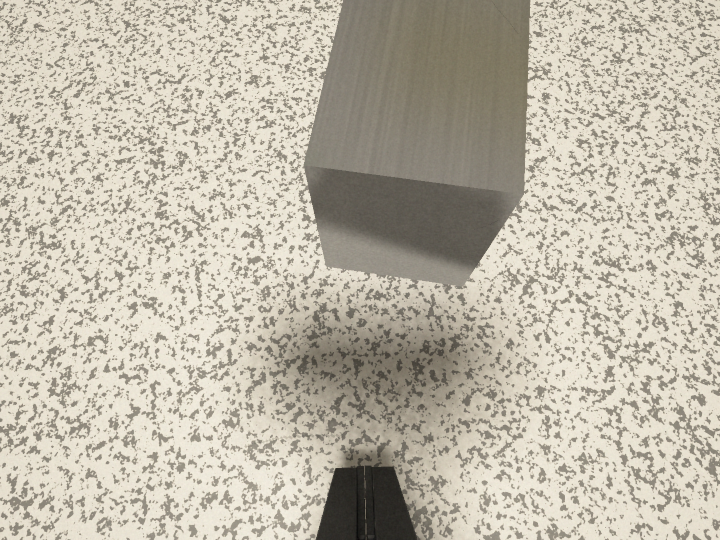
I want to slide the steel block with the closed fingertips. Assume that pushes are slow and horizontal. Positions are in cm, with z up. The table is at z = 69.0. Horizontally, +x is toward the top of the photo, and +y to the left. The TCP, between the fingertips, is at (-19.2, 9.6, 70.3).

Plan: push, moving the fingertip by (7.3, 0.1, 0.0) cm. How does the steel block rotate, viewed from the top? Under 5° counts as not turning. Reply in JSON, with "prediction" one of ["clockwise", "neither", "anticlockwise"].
{"prediction": "clockwise"}
